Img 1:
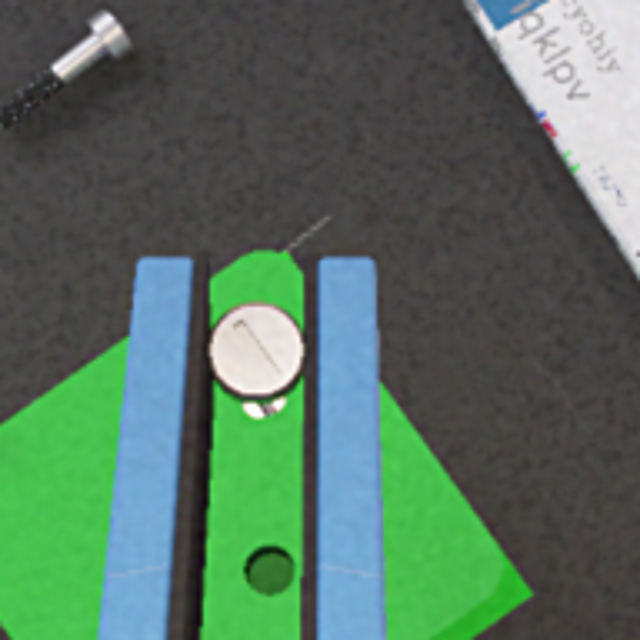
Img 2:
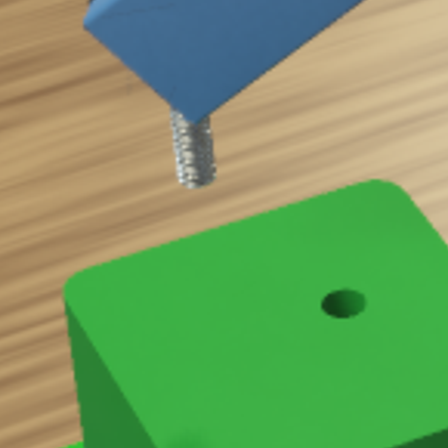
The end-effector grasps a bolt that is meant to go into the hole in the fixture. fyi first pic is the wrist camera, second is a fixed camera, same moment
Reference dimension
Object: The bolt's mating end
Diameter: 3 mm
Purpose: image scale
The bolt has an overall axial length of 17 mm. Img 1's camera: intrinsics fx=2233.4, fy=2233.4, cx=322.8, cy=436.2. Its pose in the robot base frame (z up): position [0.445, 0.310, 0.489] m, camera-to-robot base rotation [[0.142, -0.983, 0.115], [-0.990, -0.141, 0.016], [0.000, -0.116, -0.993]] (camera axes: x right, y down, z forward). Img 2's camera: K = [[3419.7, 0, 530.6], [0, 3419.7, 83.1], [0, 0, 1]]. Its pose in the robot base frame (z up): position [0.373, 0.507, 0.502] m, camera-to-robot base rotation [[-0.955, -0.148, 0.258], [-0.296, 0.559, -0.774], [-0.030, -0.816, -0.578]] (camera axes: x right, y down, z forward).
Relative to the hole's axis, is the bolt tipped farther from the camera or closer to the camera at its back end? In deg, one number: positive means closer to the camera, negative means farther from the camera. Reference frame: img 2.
-0.6
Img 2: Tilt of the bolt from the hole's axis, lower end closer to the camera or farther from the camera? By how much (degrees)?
0.6 degrees closer
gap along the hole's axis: 0.0115 m
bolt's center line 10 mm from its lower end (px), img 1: (259, 370)
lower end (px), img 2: (197, 177)
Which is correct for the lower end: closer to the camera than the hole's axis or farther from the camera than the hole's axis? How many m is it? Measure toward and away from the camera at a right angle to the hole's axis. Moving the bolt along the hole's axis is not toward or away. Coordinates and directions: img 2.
0.0027 m farther
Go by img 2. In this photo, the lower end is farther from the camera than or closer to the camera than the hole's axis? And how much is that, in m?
0.0027 m farther
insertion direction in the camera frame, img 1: [0.00, 0.12, 0.99]
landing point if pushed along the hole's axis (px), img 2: (210, 294)
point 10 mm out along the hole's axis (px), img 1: (266, 561)
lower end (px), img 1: (262, 395)
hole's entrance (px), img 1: (269, 570)
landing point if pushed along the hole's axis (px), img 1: (267, 417)
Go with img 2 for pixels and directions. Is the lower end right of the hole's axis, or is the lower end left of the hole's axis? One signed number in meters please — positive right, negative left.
-0.0103
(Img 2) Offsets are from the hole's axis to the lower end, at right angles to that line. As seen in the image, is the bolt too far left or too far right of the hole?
Too far left
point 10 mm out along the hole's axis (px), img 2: (336, 201)
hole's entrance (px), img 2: (344, 303)
